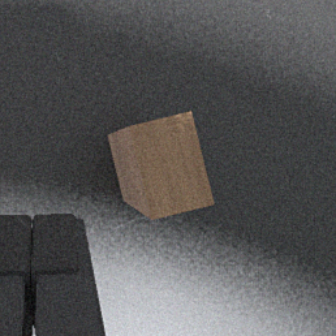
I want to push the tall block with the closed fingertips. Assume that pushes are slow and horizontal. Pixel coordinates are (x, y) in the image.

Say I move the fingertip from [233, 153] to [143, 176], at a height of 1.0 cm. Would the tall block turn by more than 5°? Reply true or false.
true
